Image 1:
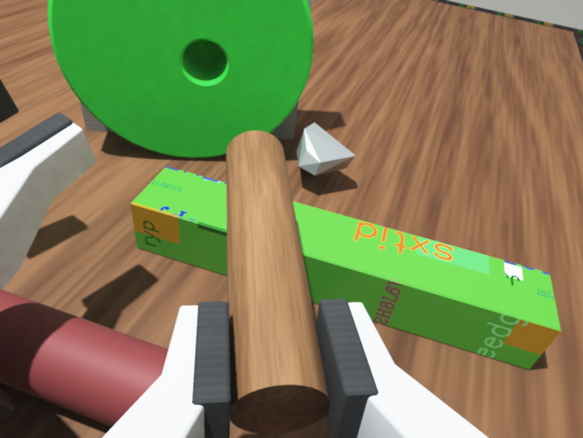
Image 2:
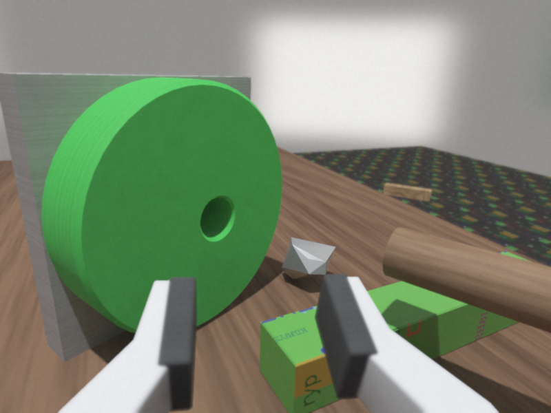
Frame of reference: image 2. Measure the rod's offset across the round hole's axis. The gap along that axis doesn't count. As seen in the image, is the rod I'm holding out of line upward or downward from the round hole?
upward
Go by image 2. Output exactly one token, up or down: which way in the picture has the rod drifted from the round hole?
up
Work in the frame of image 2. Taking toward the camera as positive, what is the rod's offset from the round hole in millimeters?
-16.5 mm
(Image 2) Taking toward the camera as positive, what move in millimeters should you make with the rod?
16.5 mm
